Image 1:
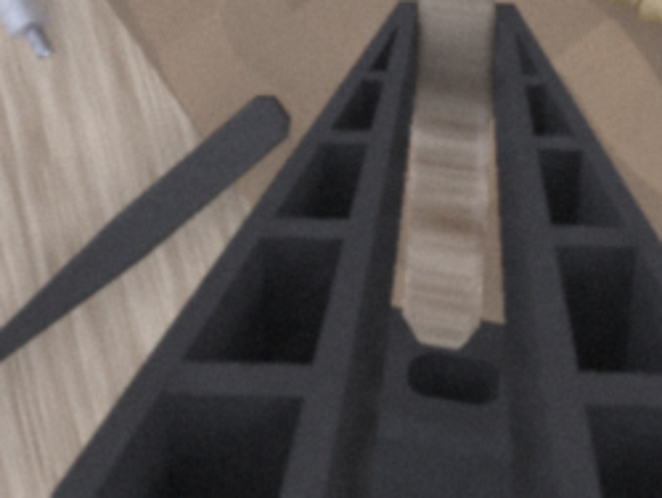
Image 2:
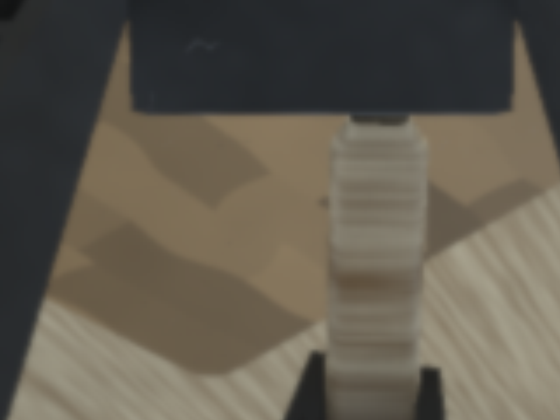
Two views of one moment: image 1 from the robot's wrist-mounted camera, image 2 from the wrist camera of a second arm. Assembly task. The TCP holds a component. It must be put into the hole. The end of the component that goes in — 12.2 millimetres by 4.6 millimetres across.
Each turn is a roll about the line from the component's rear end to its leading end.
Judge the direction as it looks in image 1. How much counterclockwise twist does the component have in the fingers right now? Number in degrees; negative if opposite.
-9
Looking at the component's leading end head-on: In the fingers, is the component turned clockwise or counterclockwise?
counterclockwise
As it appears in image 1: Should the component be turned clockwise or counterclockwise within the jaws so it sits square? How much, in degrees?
counterclockwise, 9°
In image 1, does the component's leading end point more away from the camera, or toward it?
away
